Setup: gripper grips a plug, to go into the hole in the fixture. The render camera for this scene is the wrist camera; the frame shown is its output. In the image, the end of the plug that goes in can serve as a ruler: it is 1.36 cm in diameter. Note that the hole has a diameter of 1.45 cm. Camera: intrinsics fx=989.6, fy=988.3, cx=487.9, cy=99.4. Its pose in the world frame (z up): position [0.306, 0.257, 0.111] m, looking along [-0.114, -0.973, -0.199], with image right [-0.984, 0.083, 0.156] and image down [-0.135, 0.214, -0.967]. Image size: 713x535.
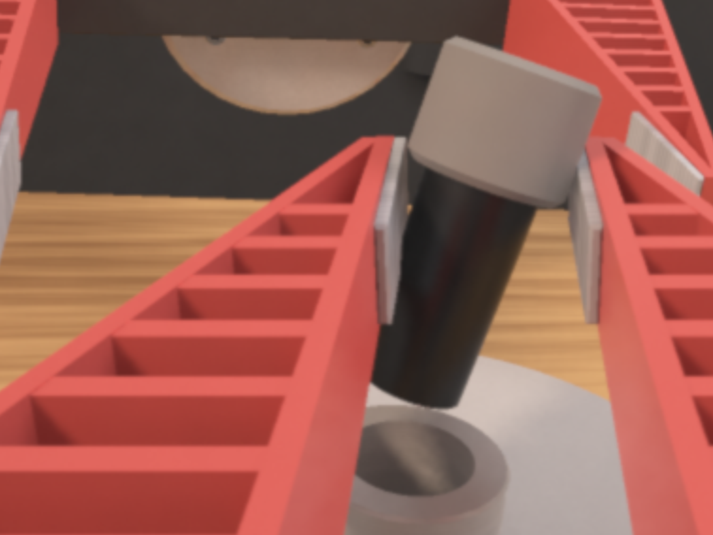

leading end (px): (410, 384)
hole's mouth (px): (409, 456)
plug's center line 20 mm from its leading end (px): (469, 221)
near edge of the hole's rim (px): (404, 495)
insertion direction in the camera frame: [-0.16, 0.97, 0.20]
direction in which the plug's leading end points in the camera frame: [-0.34, 0.94, 0.03]
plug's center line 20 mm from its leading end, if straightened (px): (436, 220)
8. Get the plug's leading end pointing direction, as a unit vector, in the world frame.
[0.20, 0.15, -0.97]
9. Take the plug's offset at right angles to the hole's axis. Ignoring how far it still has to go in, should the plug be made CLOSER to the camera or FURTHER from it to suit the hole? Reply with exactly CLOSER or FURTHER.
CLOSER
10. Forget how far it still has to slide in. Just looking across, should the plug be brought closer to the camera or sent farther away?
closer
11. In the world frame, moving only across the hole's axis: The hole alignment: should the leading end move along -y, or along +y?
+y
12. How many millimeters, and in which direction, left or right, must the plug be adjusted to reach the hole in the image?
1.2 mm, right
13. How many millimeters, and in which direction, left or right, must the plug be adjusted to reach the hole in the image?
1.2 mm, right
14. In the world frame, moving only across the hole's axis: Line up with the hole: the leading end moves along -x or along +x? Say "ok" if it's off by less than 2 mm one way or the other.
ok
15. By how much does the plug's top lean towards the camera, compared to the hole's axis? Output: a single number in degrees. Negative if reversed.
-9.6
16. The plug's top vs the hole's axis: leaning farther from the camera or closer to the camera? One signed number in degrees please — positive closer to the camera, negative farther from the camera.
-9.6
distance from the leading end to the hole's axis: 6.3 mm
